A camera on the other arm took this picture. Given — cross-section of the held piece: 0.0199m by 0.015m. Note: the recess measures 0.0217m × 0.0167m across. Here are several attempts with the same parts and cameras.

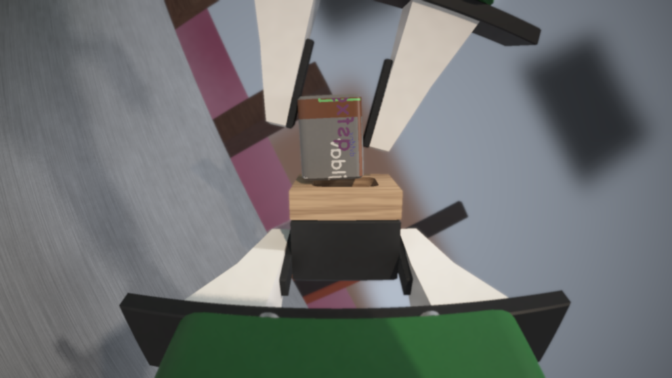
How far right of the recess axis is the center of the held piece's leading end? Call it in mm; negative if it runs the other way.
-4.0
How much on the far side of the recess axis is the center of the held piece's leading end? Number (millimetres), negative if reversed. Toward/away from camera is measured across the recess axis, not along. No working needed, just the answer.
0.5
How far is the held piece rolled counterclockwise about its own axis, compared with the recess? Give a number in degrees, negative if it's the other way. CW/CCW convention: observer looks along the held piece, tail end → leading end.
0
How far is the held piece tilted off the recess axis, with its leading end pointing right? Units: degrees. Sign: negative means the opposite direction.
2
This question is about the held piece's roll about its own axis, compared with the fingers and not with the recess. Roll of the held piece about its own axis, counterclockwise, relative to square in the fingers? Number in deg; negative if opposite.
1
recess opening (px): (344,181)
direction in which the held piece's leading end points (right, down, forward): [0.04, 0.97, 0.26]

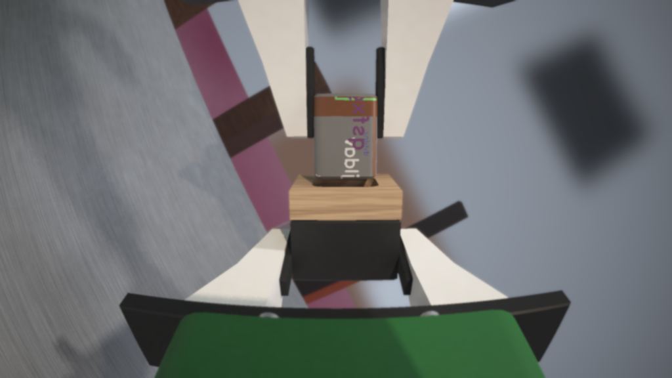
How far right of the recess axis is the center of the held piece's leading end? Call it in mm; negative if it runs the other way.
0.0
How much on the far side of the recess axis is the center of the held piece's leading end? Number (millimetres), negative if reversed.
0.0
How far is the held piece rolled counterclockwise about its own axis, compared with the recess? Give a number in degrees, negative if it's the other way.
0
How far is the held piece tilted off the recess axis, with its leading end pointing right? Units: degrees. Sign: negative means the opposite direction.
0
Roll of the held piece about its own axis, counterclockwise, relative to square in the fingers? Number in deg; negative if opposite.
0
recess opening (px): (344,181)
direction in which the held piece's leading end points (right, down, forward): [0.00, 0.98, 0.21]

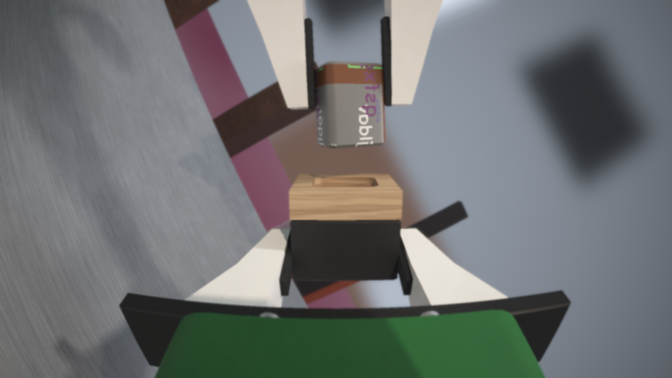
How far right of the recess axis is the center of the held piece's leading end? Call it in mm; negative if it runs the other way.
2.0
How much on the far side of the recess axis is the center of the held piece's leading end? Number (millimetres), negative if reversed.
0.3
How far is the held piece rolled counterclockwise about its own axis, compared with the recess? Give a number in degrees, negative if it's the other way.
21
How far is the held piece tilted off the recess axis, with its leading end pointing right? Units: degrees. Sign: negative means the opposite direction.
2
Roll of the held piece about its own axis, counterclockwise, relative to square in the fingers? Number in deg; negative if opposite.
21
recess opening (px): (344,181)
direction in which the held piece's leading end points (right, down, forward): [0.04, 0.98, 0.19]
